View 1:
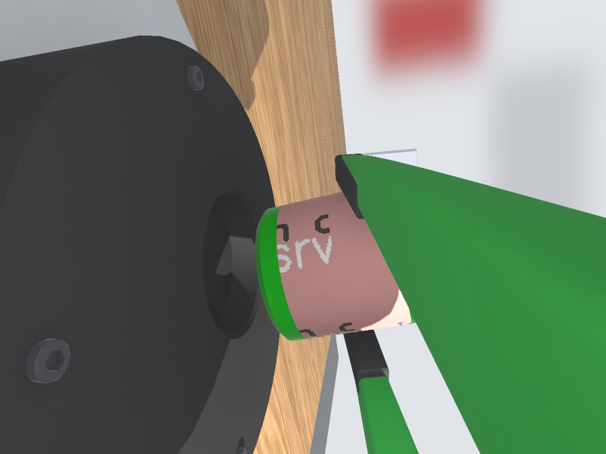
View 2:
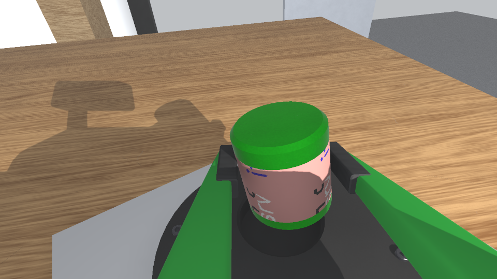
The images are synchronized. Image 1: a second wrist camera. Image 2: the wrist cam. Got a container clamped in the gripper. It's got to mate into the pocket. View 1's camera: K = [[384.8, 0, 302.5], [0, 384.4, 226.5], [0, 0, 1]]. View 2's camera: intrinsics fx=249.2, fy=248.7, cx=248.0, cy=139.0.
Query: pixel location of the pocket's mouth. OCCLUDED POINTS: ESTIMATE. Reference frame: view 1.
[238, 261]

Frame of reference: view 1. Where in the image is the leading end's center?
[278, 274]

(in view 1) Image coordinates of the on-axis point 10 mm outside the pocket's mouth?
[268, 260]

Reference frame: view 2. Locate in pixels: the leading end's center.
[289, 198]

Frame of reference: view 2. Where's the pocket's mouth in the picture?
[279, 215]

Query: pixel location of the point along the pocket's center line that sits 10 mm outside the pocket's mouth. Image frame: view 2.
[280, 202]

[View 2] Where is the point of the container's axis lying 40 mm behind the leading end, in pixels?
[278, 133]

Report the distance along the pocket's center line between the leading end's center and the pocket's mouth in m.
0.0120 m

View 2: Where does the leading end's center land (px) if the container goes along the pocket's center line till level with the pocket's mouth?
[288, 212]

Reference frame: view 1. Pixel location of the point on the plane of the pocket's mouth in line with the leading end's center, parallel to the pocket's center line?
[242, 274]

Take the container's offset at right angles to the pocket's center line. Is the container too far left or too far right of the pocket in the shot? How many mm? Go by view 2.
Right, 4.9 mm

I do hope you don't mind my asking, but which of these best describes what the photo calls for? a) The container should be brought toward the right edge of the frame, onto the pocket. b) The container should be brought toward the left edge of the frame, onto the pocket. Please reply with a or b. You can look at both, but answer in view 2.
b

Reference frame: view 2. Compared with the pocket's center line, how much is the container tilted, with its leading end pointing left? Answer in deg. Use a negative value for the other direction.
-9

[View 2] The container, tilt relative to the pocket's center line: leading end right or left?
right

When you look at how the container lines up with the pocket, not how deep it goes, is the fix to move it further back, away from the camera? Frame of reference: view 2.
No

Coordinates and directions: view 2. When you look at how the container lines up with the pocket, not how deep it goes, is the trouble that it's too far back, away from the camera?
Yes

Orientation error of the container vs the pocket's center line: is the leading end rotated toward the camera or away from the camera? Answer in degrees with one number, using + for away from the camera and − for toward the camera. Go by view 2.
-3

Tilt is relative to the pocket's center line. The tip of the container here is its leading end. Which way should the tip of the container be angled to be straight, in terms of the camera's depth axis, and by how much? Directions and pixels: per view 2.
Away from the camera, 3°
